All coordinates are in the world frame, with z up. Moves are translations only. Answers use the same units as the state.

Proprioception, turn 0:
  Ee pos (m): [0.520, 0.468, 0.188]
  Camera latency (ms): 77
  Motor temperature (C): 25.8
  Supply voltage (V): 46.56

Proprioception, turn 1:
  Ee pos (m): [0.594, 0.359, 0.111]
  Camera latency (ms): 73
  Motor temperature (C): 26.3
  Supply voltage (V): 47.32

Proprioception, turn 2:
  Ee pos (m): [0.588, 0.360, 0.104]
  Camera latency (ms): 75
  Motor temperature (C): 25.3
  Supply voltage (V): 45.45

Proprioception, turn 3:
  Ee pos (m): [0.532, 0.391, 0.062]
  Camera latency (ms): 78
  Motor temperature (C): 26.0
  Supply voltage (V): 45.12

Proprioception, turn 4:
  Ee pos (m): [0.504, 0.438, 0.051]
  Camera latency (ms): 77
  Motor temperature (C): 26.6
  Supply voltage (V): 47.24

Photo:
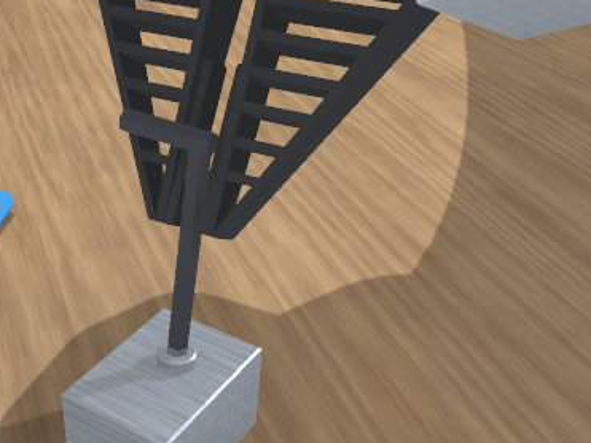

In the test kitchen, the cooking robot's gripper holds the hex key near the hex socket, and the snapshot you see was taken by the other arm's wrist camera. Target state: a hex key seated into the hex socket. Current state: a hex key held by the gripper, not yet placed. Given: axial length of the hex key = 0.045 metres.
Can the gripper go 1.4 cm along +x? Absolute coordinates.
[0.518, 0.438, 0.051]

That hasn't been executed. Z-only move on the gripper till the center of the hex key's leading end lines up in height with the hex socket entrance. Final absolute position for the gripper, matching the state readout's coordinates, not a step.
[0.504, 0.438, 0.050]

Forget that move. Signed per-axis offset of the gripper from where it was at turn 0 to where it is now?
[-0.016, -0.030, -0.137]

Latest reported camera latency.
77 ms
